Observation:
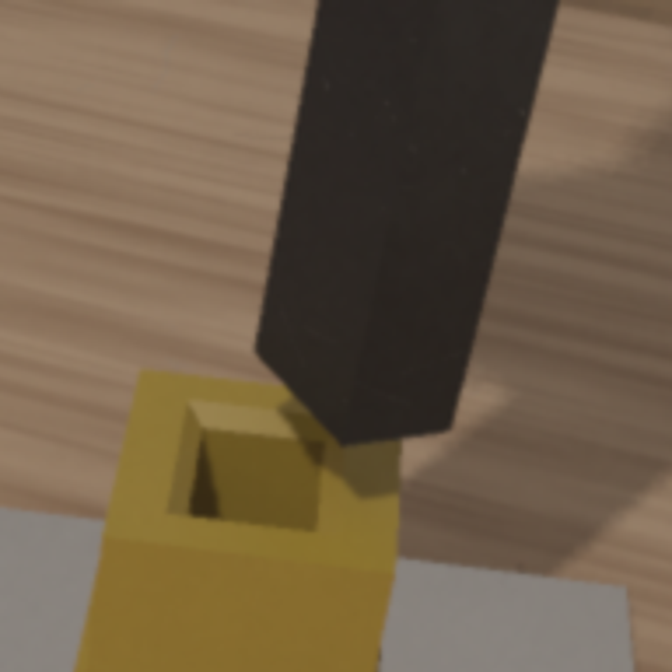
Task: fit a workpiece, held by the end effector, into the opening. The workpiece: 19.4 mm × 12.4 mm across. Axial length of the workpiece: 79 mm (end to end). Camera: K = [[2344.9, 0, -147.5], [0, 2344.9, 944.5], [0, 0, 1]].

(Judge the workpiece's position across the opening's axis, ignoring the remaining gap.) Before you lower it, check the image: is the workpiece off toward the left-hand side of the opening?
No
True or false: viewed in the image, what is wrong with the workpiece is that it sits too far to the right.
True
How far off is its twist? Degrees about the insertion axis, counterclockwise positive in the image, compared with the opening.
+30
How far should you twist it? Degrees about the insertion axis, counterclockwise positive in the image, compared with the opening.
-30
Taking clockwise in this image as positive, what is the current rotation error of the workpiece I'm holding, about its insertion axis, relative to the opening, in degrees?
-30°
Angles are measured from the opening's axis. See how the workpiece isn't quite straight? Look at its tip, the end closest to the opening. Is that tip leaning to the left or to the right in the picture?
Left
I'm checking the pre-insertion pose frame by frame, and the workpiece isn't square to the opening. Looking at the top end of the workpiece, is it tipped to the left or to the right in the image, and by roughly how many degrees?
To the right, about 2°
